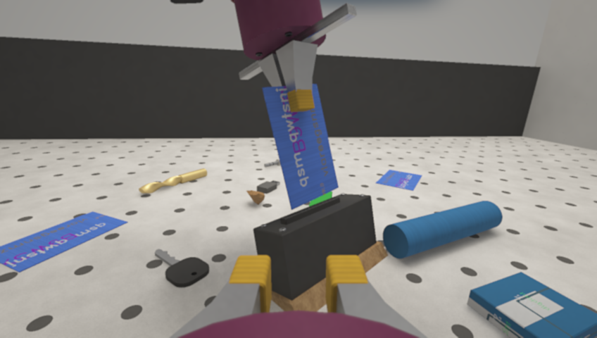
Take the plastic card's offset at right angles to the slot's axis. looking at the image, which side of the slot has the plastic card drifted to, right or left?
right

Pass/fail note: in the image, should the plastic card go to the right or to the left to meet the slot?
To the left

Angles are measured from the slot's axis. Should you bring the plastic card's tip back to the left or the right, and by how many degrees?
The left, 4°
